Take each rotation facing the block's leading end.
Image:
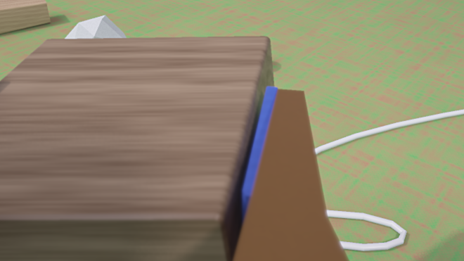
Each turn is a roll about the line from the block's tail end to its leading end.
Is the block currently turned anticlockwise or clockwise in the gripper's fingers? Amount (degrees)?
6 deg clockwise
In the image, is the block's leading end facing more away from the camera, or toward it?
away
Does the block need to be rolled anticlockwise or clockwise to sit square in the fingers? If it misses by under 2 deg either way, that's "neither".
anticlockwise
